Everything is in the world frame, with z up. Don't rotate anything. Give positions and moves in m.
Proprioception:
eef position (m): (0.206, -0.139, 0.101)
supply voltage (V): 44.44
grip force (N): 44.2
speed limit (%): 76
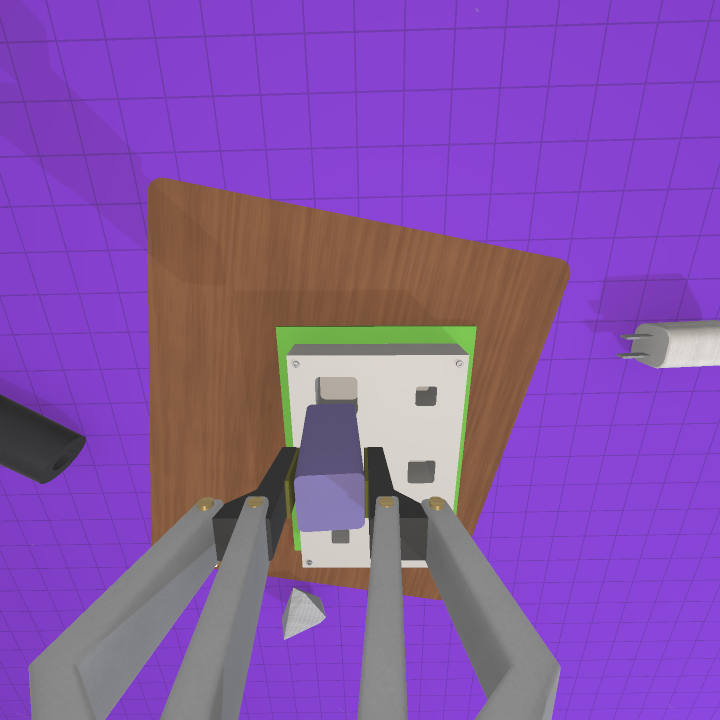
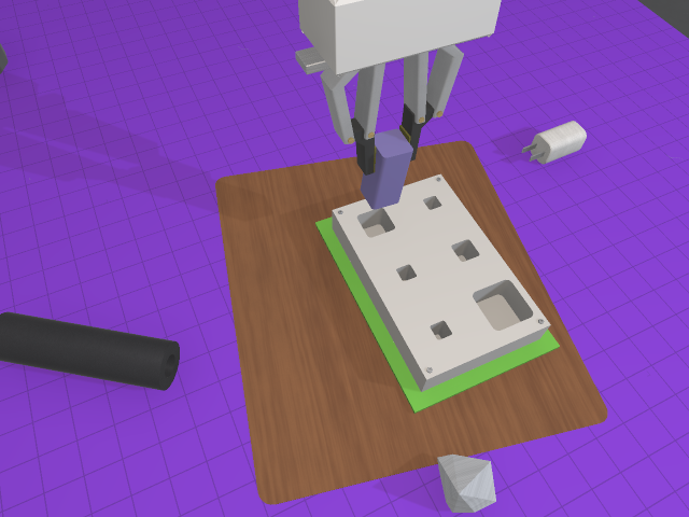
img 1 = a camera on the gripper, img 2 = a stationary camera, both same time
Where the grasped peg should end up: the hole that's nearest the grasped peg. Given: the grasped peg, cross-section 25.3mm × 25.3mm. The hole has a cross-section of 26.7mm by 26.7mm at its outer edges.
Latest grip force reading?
44.2 N
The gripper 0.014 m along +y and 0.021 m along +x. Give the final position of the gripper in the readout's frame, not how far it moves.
(0.227, -0.125, 0.101)
